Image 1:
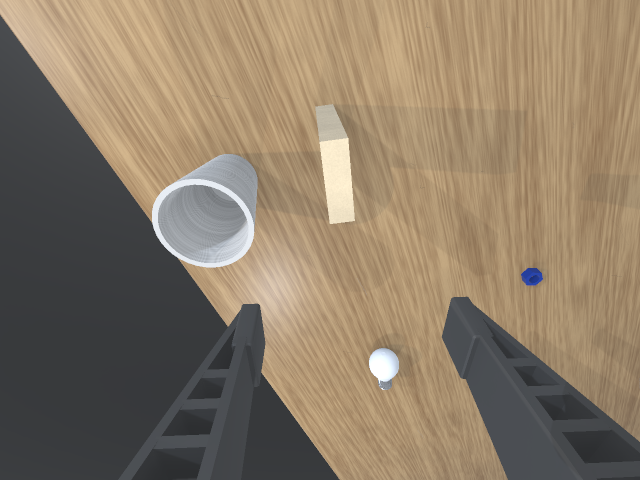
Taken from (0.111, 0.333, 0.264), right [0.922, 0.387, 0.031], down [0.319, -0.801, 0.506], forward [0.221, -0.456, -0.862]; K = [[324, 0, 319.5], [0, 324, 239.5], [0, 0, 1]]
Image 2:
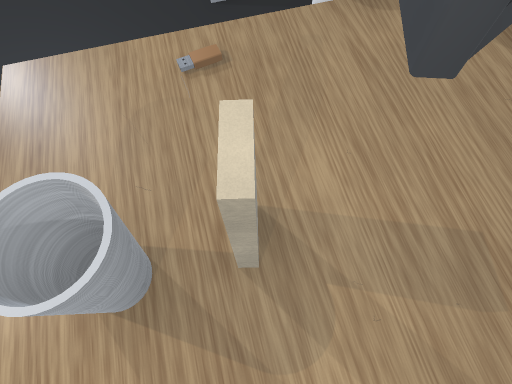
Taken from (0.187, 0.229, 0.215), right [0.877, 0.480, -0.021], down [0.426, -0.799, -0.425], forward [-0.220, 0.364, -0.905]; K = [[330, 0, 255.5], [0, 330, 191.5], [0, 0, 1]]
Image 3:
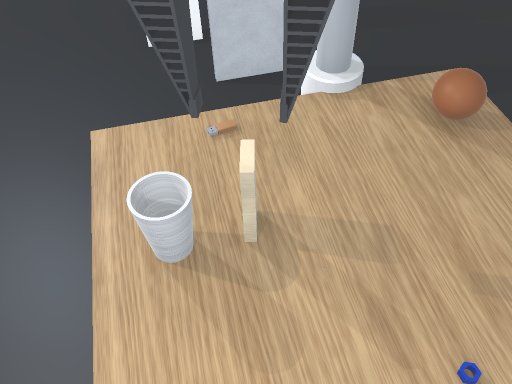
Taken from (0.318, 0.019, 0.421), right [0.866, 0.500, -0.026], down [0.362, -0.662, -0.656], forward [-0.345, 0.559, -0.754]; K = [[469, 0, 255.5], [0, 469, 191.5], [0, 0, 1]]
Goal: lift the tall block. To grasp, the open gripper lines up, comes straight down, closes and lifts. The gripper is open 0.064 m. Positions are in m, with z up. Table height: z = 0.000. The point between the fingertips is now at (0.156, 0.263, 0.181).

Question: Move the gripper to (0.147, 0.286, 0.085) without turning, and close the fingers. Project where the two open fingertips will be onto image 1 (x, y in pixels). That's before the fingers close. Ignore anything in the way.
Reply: (280, 168) and (393, 166)

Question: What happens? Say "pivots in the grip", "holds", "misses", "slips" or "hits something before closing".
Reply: holds

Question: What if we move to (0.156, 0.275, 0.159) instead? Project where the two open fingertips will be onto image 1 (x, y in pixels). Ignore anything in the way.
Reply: (279, 261) and (443, 256)

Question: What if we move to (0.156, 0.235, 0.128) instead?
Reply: (259, 286) and (379, 282)
